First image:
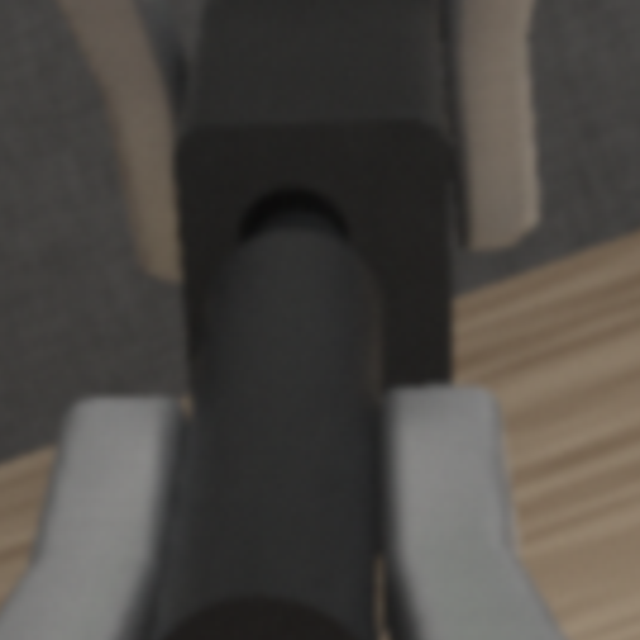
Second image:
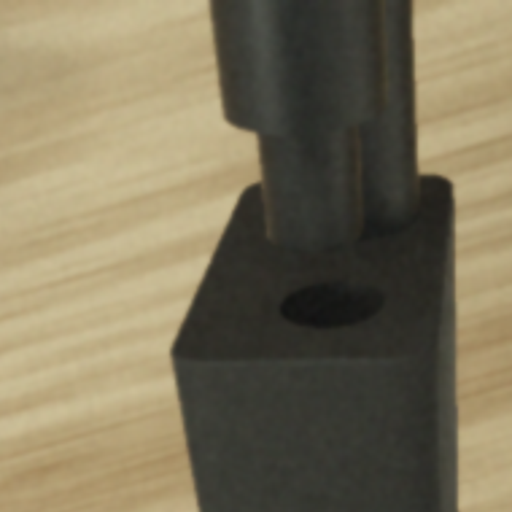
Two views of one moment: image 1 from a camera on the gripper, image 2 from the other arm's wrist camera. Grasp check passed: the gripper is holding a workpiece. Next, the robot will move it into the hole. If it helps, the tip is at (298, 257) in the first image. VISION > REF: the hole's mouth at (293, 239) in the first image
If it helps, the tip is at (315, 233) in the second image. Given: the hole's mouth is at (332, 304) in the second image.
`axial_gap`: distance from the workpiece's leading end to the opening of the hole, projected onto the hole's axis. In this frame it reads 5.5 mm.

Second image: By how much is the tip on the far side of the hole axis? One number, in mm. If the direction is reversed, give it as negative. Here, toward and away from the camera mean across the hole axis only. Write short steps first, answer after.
The second image: tip at (315, 233), hole at (332, 304)
The first image: tip at (298, 257), hole at (293, 239)
Let g be the gap along the axis, d the offset away from the second image's camera, and s the offset to the right in the second image
s ≈ -0.7 mm
In the second image it looks 4.6 mm out along the axis: 0.91 g + 0.42 d = 4.6
In the first image it looks 1.1 mm out along the axis: 0.38 g + 0.89 d + 0.24 s = 1.1
Solving: g = 5.5 mm, d = -0.9 mm
So: -0.9
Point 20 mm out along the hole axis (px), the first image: (284, 371)
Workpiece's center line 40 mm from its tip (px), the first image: (271, 579)
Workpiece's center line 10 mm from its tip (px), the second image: (302, 73)
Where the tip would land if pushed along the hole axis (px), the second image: (322, 310)
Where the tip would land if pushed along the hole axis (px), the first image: (300, 224)
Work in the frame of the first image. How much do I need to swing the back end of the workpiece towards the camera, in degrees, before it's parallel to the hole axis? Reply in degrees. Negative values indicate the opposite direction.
0
